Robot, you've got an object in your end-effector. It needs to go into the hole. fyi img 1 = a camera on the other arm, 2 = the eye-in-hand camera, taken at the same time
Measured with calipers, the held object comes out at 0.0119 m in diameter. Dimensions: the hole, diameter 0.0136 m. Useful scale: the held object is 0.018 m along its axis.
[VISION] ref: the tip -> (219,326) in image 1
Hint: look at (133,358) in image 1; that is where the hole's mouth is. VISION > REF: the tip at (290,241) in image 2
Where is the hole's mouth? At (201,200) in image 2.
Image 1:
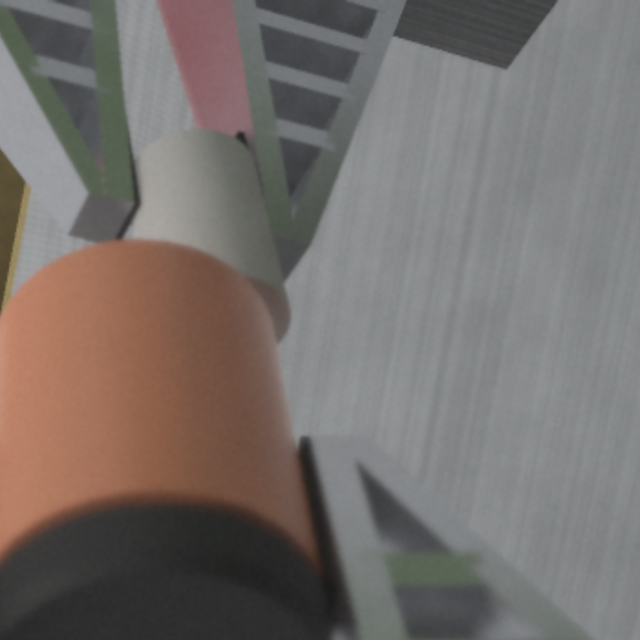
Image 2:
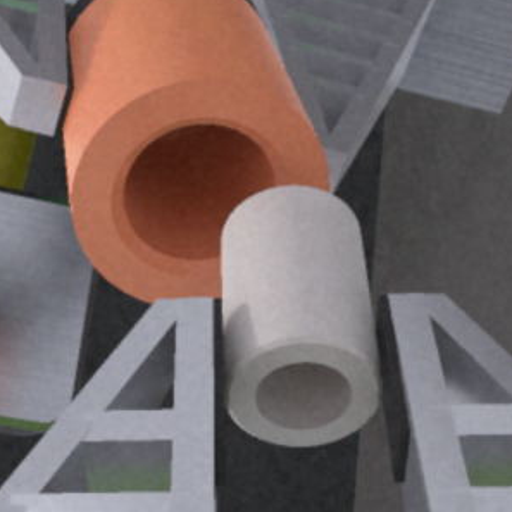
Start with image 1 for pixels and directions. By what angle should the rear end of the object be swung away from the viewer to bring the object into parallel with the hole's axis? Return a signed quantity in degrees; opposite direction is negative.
+11
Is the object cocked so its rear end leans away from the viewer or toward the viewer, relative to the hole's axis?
Toward
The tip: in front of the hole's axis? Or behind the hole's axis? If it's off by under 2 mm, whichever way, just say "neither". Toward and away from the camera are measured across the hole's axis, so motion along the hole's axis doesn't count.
neither
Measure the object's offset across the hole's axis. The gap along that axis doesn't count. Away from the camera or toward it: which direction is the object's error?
Away from the camera.
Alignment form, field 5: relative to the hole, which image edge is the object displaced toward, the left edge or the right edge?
Right edge
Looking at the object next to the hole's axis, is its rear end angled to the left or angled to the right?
Left
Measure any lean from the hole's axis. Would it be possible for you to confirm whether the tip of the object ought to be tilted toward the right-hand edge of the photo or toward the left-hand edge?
It ought to be tilted toward the left-hand edge.
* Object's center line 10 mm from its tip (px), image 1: (202,241)
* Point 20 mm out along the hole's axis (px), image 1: (124,221)
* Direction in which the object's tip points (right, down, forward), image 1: [0.08, 0.79, -0.61]
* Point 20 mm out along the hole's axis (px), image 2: (237,330)
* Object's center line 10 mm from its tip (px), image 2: (297,321)
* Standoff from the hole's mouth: 4.6 mm
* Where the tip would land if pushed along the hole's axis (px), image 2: (281,215)
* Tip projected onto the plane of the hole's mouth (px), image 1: (224,360)
